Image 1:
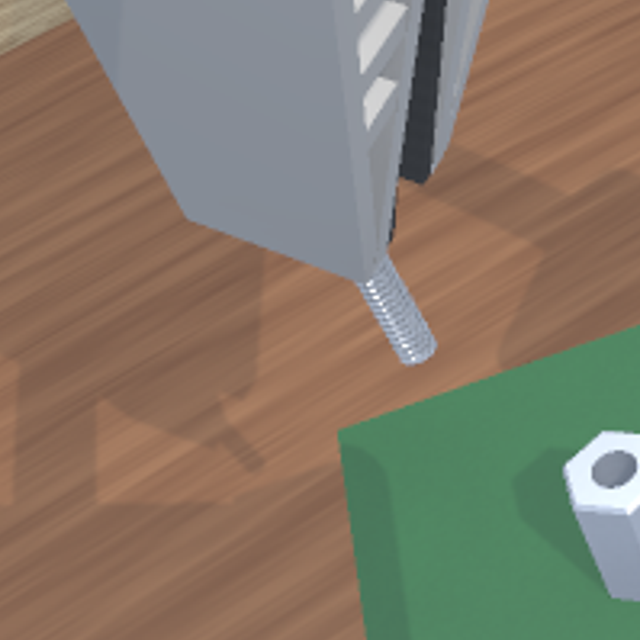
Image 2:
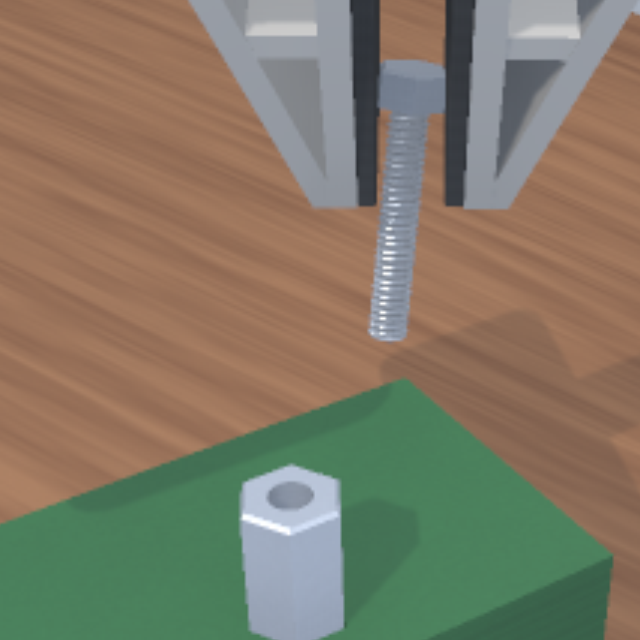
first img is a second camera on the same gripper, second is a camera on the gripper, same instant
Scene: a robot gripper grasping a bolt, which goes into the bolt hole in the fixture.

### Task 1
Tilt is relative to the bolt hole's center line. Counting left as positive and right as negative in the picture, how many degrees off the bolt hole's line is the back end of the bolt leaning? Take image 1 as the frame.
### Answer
3°

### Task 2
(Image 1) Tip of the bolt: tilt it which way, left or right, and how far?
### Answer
3° to the left

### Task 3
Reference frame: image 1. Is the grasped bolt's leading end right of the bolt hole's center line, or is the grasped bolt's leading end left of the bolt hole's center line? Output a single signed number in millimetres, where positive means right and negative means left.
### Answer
-11.8

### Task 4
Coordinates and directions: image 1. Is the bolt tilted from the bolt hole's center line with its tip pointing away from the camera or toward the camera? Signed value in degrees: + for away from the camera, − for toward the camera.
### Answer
-9

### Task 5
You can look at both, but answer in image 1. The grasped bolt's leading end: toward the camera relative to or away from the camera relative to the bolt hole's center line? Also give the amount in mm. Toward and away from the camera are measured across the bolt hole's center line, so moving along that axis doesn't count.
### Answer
away, 21.2 mm

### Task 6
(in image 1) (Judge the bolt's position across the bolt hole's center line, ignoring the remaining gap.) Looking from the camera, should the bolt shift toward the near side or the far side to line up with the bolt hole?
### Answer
Near side
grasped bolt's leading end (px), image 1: (419, 352)
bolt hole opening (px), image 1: (614, 469)
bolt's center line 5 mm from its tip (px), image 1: (396, 313)
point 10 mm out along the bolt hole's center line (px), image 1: (584, 394)
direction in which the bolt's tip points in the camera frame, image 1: [0.44, 0.65, 0.62]
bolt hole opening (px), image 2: (290, 495)
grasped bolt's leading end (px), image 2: (387, 334)
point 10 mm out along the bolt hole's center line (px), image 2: (285, 403)
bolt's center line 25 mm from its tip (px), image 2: (411, 94)
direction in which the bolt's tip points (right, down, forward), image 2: [-0.11, 0.86, 0.50]
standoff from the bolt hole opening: 3.0 mm
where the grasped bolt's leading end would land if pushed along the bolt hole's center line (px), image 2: (387, 359)
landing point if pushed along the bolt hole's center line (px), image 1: (429, 373)

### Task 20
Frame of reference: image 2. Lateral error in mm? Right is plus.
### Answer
9.6 mm
